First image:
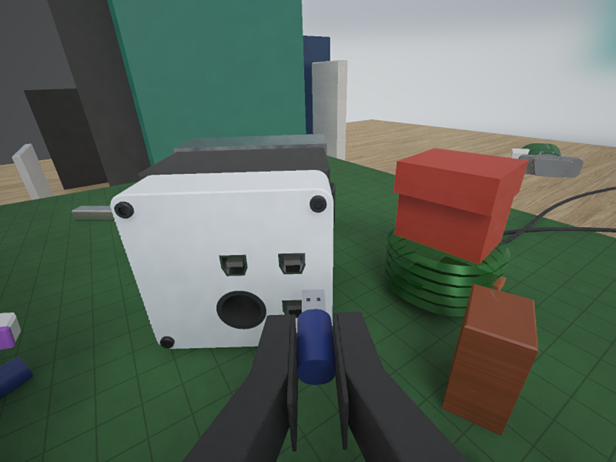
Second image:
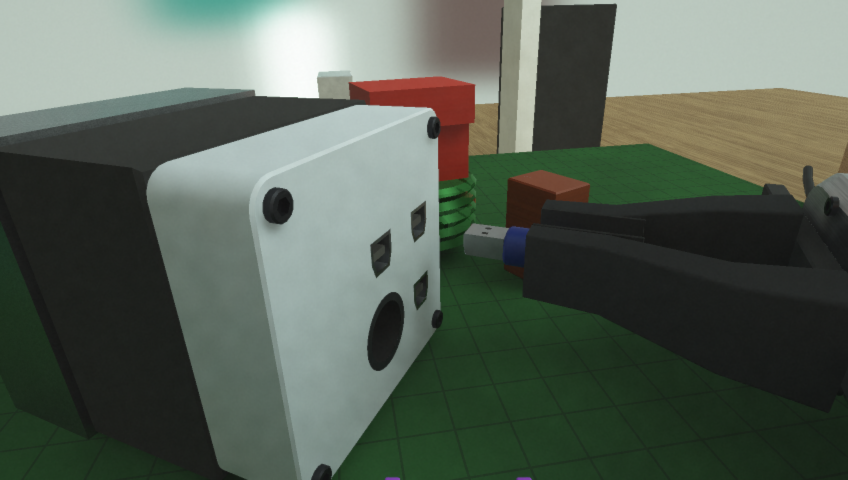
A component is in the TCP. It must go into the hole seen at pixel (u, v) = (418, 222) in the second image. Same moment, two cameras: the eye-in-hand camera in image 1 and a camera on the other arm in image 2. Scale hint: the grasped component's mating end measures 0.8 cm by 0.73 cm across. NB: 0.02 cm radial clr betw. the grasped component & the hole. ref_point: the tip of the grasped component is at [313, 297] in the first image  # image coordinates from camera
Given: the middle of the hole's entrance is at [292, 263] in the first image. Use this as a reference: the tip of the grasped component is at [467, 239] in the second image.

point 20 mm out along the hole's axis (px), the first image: [289, 296]
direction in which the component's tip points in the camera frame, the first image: [-0.01, -0.45, 0.89]
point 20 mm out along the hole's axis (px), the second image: [485, 231]
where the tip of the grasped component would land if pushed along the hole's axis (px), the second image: [429, 233]
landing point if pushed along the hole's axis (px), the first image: [312, 277]
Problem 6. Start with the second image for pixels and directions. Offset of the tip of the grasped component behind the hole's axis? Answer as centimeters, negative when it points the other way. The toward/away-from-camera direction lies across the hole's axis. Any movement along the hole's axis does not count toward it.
1.00
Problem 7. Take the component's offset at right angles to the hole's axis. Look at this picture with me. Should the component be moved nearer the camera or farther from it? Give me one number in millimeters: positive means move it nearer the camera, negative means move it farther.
+10.0 mm
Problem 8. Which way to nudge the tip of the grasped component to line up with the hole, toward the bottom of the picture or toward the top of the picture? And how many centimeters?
up, 0.30 cm
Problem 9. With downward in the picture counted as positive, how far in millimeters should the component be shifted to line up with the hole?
-3.0 mm
